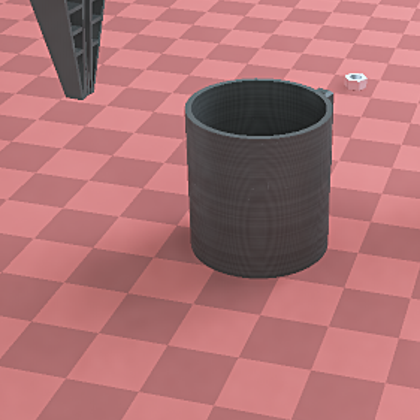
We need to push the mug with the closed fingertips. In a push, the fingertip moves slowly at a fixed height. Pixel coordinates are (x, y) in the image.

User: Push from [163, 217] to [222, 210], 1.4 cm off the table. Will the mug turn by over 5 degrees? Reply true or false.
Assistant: true
